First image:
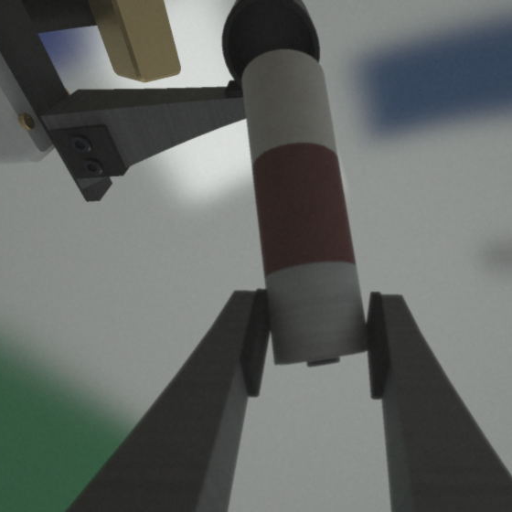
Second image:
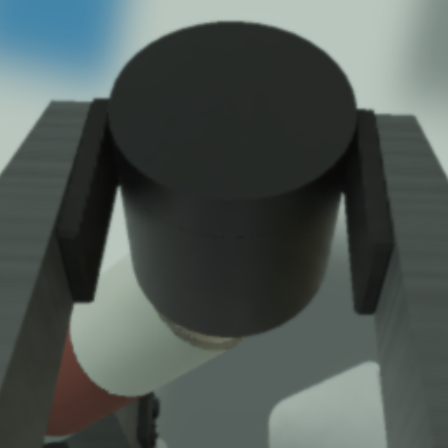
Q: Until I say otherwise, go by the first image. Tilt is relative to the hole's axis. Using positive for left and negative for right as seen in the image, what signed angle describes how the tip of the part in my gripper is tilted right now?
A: 3°
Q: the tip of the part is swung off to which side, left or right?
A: left
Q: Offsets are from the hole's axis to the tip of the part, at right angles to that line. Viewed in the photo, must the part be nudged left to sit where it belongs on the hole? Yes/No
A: Yes
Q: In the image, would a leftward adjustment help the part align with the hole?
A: Yes
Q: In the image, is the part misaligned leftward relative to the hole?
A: No
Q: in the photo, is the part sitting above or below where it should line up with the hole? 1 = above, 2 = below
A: 2
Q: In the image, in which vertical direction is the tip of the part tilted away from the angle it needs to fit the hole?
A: Up
